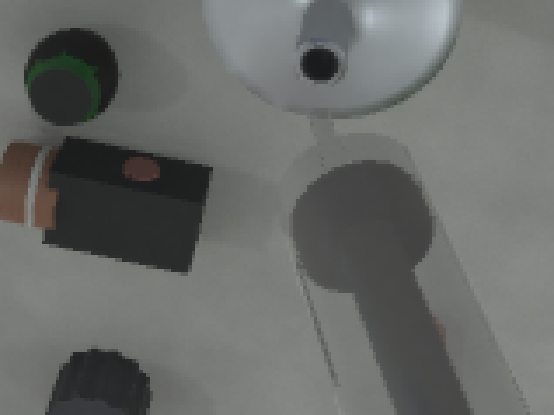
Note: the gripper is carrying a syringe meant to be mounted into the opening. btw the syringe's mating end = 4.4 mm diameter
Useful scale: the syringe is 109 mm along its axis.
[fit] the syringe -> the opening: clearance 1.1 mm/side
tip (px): (319, 116)
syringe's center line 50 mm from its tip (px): (404, 337)
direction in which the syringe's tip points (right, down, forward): [-0.33, -0.73, 0.60]
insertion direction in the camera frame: [-0.05, -0.69, 0.73]
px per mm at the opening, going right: 5.9
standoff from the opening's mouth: 12.2 mm
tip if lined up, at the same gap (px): (312, 100)
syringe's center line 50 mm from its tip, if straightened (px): (286, 317)
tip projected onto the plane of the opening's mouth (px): (325, 80)
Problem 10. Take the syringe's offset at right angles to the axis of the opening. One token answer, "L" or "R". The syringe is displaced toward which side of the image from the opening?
R
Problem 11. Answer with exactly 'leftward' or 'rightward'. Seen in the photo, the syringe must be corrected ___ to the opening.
leftward
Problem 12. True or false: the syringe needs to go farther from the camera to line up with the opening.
False
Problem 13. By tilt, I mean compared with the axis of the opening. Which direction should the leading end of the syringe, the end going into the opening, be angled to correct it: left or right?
right
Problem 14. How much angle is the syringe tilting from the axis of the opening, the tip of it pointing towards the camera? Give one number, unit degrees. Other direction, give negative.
3
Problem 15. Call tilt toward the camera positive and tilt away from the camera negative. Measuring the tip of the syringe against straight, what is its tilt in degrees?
+3°
